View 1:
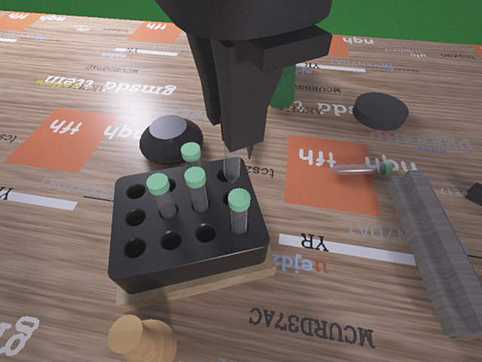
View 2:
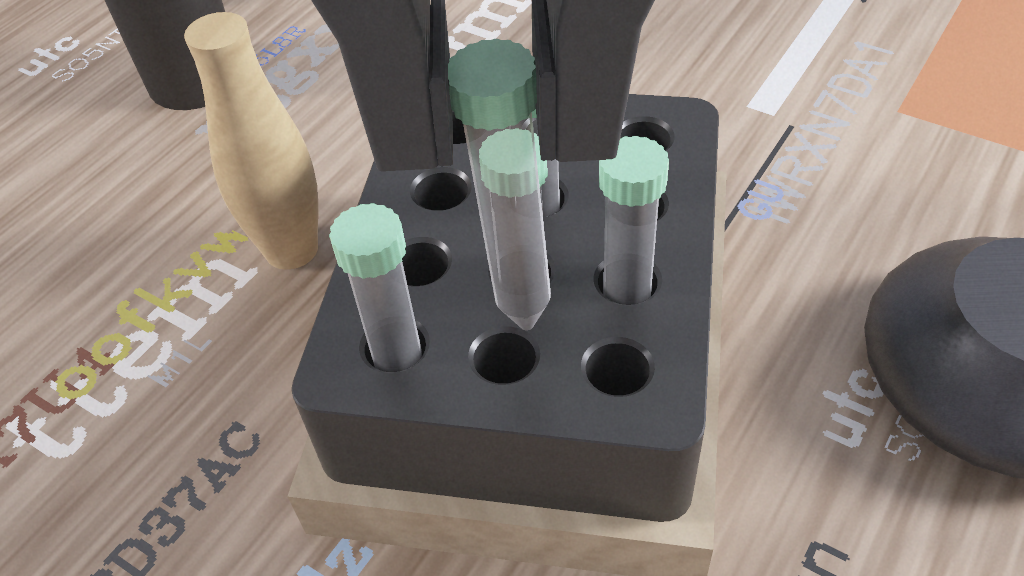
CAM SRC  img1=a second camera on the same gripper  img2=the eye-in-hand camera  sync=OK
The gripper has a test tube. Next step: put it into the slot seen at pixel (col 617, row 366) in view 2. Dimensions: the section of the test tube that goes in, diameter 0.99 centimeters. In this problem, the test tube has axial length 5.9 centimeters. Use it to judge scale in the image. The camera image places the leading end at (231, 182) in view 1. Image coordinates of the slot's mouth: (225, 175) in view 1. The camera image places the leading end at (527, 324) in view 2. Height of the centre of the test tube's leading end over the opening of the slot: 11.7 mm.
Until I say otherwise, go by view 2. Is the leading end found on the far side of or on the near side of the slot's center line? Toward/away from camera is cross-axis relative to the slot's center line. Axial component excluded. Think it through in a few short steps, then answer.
View 2: leading end at (527, 324), slot at (617, 366)
View 1: leading end at (231, 182), slot at (225, 175)
Let g be the gap along the axis, d the offset away from view 2's camera, and s the offset to the right in view 2
s ≈ -16.7 mm
In view 2 it looks 6.6 mm out along the axis: 0.58 g + 0.81 d + 0.06 s = 6.6
In view 1 it looks -5.2 mm out along the axis: 0.63 g - 0.22 d + 0.74 s = -5.2
Solving: g = 11.7 mm, d = 1.0 mm
=> Far side

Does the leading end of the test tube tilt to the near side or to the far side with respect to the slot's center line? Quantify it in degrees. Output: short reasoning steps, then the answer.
If it were straight, the test tube would be seen about 38° from end-on
It's seen about 37° from end-on
Its back end leans 38 - 37 = 1° to the near side, so its leading end points to the far side
=> Far side, 1°

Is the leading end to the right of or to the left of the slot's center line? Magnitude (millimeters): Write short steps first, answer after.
Leading end at (527, 324), slot at (617, 366)
Gap along the axis ≈ 11.7 mm
Pushed straight in, it lands at (529, 362)
Its miss has a component of 87.8 px left
Scale that way ≈ 5.25 px/mm
Offset = 87.8 / 5.25 = 16.7 mm
=> Left, 16.7 mm
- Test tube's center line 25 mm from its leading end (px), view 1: (232, 157)
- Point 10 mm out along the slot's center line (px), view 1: (225, 166)
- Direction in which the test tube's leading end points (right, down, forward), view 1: [-0.04, 0.61, 0.79]
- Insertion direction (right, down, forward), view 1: [0.00, 0.63, 0.77]
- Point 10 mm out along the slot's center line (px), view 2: (619, 334)
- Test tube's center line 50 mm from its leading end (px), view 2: (497, 116)
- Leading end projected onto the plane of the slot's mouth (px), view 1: (231, 192)

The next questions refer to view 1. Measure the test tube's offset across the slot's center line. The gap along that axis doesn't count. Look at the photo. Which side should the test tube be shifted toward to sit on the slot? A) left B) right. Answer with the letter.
A

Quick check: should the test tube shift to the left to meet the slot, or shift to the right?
It should shift to the left.
